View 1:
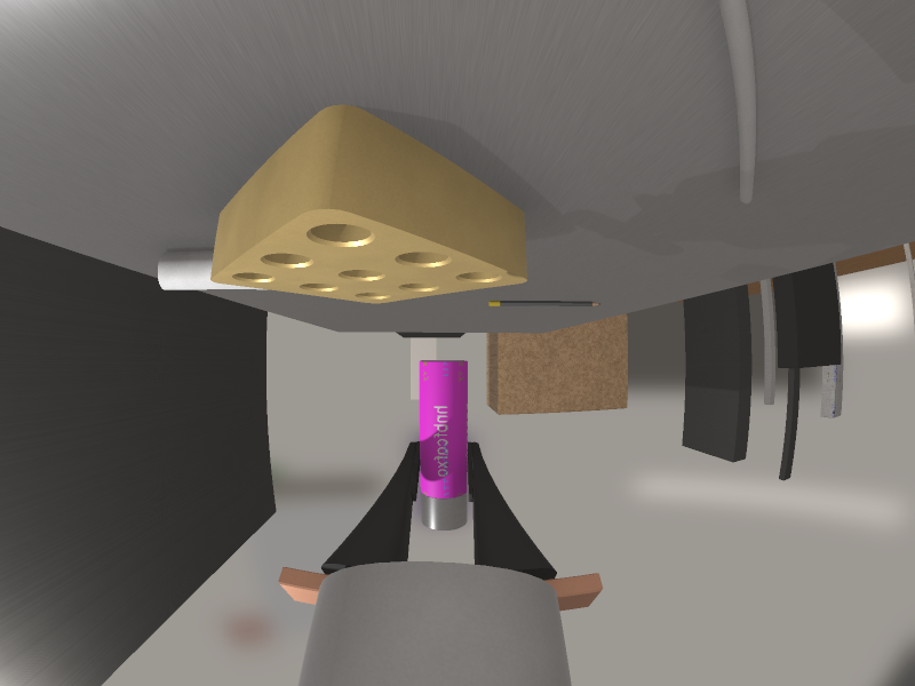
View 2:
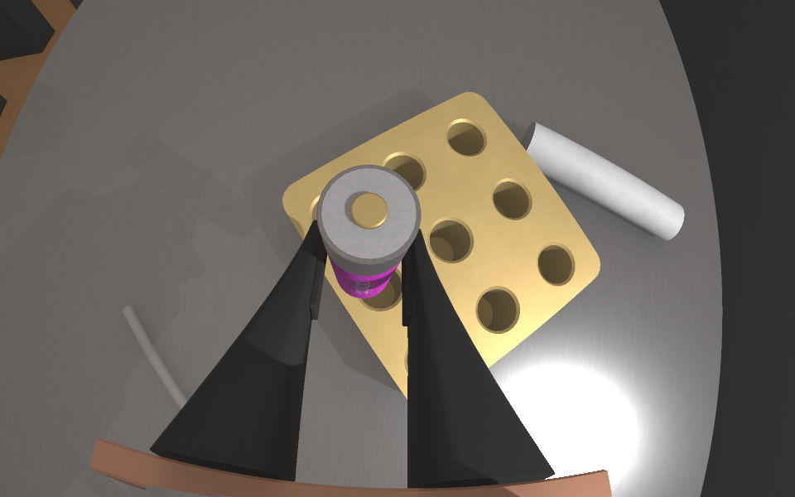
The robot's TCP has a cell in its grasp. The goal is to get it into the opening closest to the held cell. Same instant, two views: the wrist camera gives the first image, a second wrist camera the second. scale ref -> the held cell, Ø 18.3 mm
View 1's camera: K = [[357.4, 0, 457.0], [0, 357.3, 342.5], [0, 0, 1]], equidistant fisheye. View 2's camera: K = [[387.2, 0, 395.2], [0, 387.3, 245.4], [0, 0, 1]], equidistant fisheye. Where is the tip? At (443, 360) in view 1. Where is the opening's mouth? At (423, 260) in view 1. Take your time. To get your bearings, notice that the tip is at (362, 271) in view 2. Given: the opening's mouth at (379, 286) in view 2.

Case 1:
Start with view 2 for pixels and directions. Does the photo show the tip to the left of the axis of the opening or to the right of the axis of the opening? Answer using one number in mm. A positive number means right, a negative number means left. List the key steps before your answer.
Tip at (362, 271), opening at (379, 286)
Gap along the axis ≈ 38.8 mm
Pushed straight in, it lands at (361, 285)
Its miss has a component of 18.5 px left
Scale that way ≈ 2.3 px/mm
Offset = 18.5 / 2.3 = 8.0 mm
So: -8.0
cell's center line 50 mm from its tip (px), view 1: (444, 487)
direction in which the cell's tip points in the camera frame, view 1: [0.00, -1.00, 0.04]
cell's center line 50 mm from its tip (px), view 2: (366, 233)
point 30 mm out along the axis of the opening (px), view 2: (384, 276)
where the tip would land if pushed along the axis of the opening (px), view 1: (443, 259)
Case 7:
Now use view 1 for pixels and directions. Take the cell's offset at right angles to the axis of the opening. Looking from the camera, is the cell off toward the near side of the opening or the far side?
Near side
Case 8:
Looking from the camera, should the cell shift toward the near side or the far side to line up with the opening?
Far side
